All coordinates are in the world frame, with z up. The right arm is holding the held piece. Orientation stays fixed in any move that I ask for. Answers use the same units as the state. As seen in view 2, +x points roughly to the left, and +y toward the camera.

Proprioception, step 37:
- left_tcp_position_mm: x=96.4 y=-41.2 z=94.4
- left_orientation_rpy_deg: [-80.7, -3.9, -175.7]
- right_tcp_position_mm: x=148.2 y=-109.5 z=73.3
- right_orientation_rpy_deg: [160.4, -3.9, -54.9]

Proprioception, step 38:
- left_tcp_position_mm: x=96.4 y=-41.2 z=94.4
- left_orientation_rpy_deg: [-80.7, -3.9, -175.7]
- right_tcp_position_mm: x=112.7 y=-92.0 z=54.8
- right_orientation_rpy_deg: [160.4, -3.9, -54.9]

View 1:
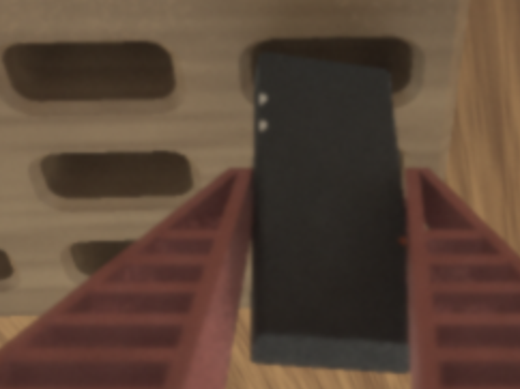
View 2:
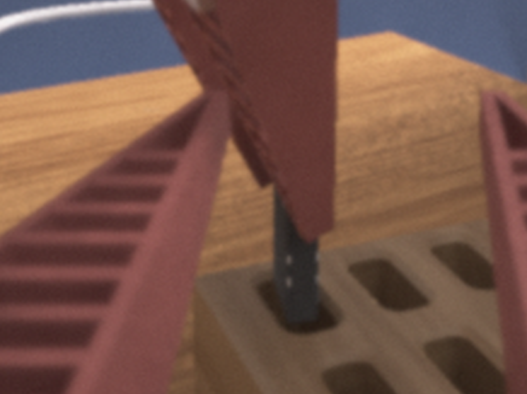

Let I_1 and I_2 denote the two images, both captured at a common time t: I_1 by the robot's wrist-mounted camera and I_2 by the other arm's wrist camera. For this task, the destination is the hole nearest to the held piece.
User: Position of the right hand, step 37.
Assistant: x=148.2 y=-109.5 z=73.3
